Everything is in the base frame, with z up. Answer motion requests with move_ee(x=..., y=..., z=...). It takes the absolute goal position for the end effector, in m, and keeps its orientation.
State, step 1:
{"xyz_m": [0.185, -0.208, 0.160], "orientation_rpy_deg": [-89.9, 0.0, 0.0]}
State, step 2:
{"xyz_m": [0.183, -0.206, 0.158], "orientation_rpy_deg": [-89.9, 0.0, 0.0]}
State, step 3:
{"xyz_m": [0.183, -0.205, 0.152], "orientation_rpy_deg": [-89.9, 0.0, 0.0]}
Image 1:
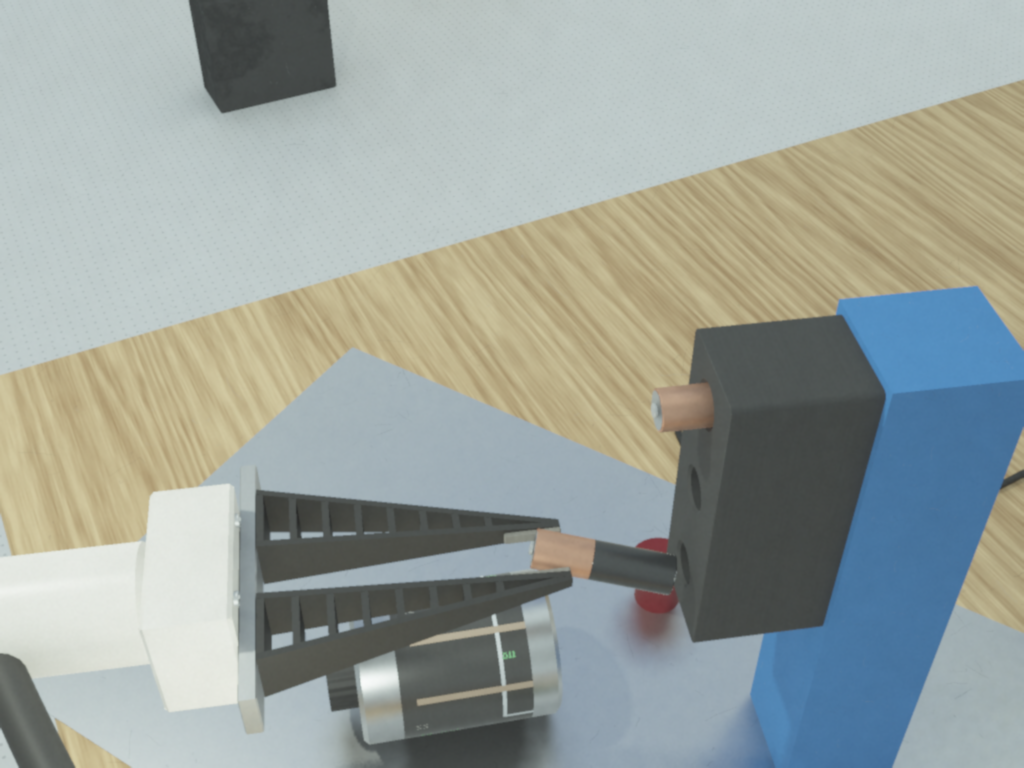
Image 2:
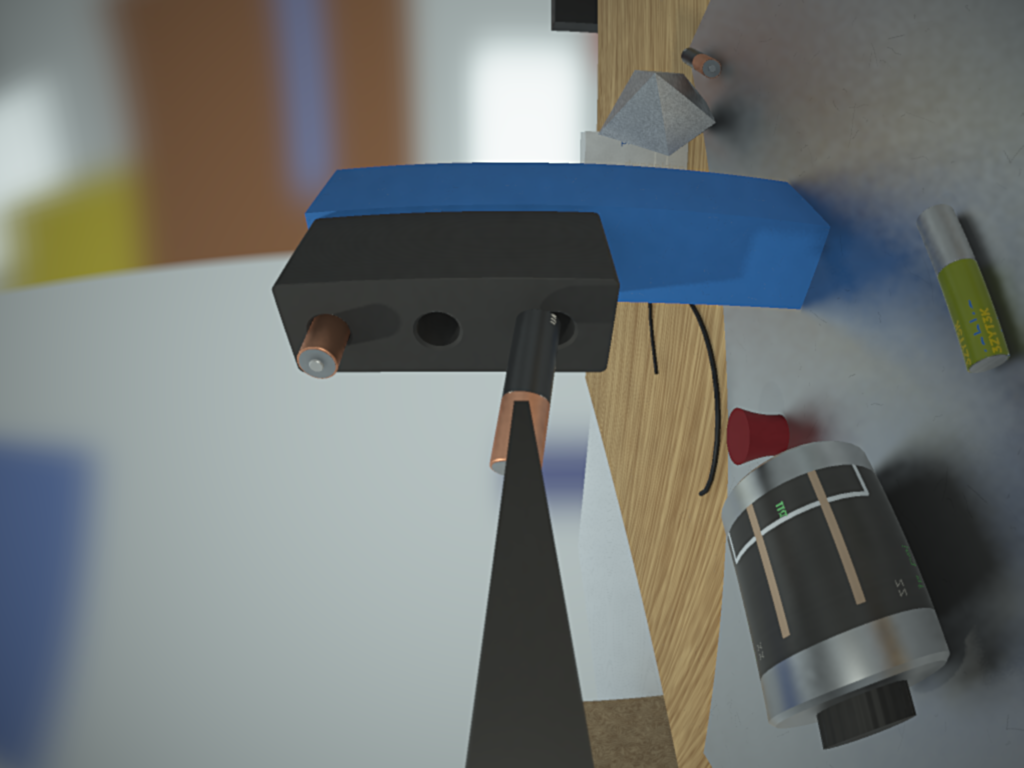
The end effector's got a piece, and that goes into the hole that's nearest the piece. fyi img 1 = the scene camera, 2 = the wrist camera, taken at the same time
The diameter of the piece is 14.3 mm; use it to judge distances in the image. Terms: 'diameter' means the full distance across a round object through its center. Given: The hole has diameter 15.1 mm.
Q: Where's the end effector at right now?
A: [0.183, -0.205, 0.152]
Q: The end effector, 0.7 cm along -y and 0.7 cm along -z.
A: move_ee(x=0.183, y=-0.212, z=0.145)
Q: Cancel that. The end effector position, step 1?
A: [0.185, -0.208, 0.160]
